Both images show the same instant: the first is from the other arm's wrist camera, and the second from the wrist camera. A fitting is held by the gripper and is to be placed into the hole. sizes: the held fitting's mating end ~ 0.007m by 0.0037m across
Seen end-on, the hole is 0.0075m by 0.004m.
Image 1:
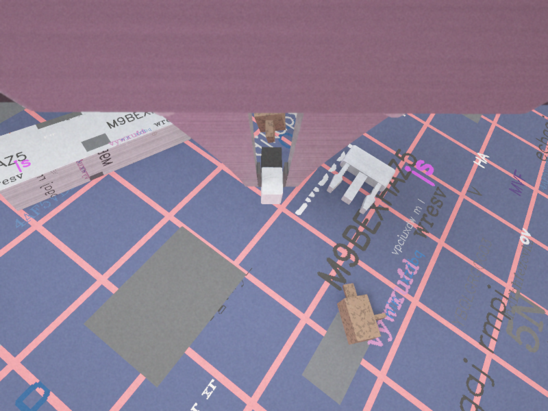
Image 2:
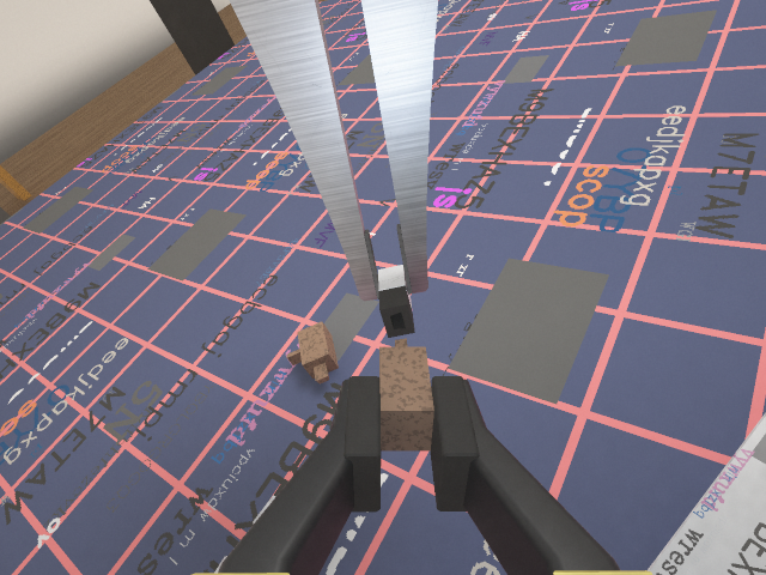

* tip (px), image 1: (270, 139)
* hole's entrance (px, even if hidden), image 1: (270, 153)
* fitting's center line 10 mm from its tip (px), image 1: (270, 122)
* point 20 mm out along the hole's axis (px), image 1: (270, 119)
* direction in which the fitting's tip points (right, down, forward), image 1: [0.01, 0.95, -0.31]
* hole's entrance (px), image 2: (397, 321)
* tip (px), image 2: (400, 346)
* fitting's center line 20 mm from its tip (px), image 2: (403, 391)
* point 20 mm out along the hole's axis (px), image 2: (401, 364)
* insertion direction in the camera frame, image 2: [-0.03, -0.59, 0.81]
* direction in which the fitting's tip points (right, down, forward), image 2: [-0.01, -0.54, 0.84]
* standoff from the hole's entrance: 10 mm
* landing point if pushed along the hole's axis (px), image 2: (398, 326)
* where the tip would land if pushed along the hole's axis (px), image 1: (270, 156)
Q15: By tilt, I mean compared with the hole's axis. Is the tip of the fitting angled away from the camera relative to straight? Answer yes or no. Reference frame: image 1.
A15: yes
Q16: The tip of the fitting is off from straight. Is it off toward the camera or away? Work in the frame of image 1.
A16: away
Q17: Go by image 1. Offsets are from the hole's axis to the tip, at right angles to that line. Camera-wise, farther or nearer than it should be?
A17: Farther
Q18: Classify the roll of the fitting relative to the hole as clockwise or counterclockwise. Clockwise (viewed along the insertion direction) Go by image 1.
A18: clockwise
